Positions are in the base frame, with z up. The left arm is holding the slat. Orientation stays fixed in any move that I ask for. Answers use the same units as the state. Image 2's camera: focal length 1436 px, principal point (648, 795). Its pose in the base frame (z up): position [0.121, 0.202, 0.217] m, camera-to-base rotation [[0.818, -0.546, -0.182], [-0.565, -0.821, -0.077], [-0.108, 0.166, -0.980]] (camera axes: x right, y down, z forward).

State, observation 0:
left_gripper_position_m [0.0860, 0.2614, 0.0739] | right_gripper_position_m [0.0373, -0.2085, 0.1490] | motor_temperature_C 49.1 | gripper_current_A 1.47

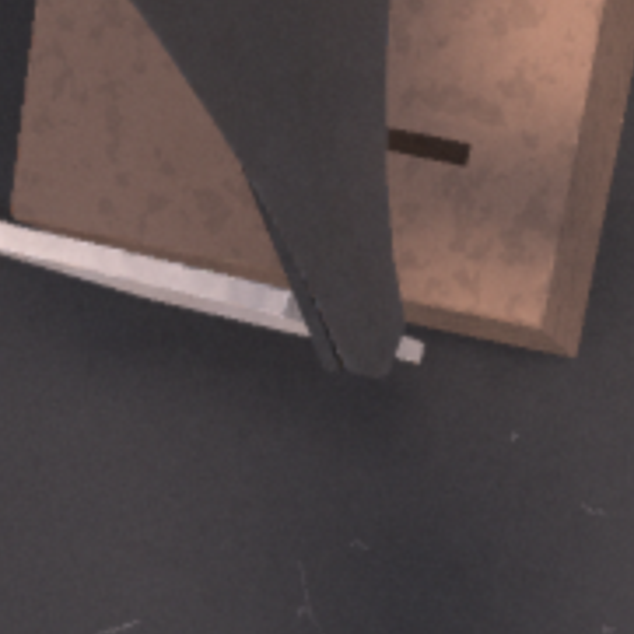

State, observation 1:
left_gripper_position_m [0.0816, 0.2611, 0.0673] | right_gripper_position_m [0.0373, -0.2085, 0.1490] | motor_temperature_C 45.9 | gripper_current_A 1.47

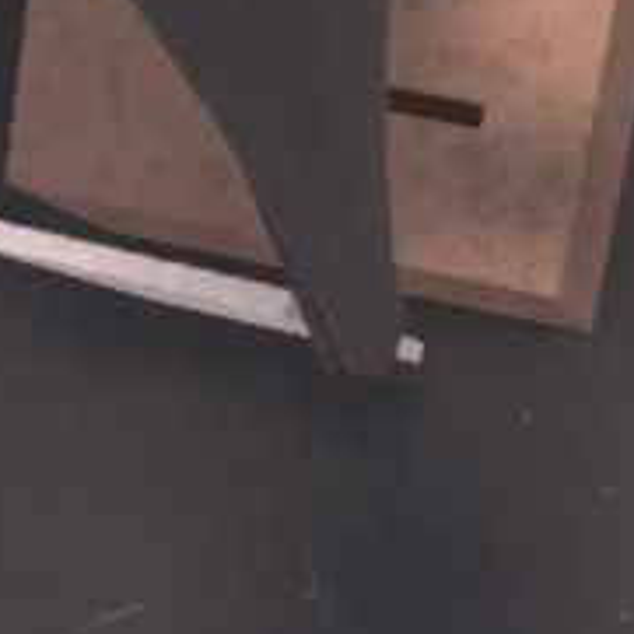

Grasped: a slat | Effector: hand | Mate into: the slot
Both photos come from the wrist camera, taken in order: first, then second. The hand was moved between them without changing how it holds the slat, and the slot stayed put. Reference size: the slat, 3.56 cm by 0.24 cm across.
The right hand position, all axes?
[0.0373, -0.2085, 0.1490]
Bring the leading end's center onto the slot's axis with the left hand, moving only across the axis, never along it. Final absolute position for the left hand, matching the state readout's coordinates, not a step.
[0.1039, 0.2801, 0.0673]
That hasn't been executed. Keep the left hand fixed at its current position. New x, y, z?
[0.0816, 0.2611, 0.0673]
